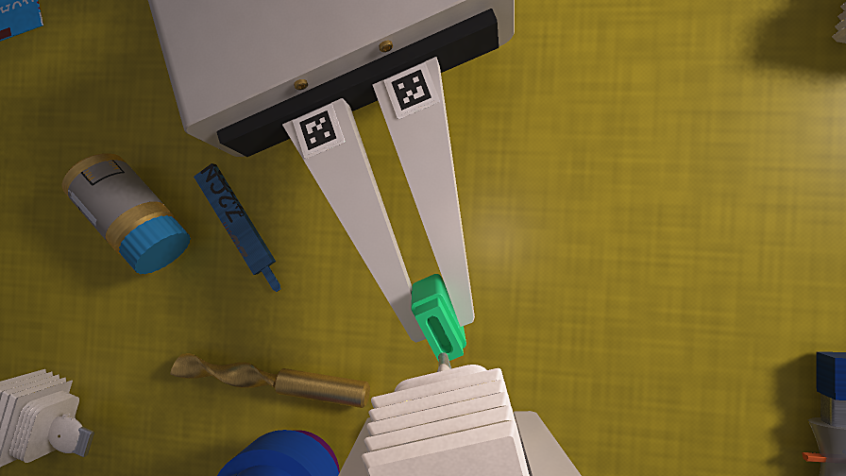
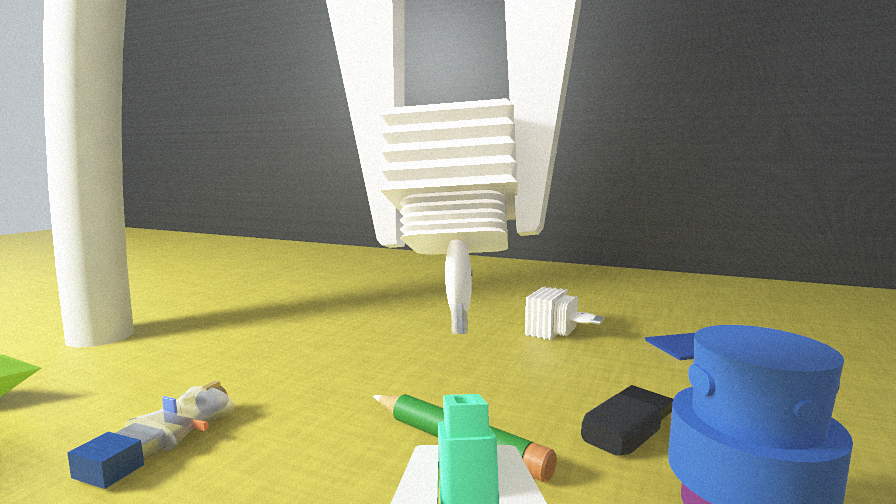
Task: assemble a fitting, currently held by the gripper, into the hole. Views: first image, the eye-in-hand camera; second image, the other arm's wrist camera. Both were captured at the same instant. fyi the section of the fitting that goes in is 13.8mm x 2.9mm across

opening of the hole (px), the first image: (439, 335)
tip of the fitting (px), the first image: (447, 371)
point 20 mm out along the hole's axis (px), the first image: (442, 370)
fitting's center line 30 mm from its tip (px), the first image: (453, 442)
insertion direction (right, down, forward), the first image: [0.00, -0.30, 0.95]
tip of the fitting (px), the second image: (460, 333)
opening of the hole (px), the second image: (464, 399)
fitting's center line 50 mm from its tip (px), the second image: (454, 138)
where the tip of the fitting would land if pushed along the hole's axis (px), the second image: (462, 397)
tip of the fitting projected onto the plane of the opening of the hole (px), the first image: (445, 345)
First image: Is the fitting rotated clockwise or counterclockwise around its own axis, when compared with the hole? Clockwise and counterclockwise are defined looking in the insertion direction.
clockwise
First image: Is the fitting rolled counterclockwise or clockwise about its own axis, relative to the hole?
clockwise
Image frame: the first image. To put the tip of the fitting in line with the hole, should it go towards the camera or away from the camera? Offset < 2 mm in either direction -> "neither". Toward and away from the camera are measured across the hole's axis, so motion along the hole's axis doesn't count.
towards
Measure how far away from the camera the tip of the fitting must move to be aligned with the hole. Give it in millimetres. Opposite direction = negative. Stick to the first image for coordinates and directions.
-3.8
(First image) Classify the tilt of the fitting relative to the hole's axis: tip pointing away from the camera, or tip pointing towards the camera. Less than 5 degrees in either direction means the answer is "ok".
ok
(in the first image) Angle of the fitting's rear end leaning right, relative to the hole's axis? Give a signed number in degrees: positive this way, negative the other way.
0
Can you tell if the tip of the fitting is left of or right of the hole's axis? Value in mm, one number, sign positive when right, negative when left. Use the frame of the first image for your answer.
1.6
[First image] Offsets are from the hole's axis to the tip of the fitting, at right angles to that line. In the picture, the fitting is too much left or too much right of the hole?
Too much right
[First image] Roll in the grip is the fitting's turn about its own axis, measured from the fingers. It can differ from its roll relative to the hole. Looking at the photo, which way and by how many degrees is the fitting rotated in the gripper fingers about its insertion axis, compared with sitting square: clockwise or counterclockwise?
counterclockwise, 13°
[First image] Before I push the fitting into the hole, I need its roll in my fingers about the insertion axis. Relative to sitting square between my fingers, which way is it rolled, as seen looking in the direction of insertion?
Counterclockwise
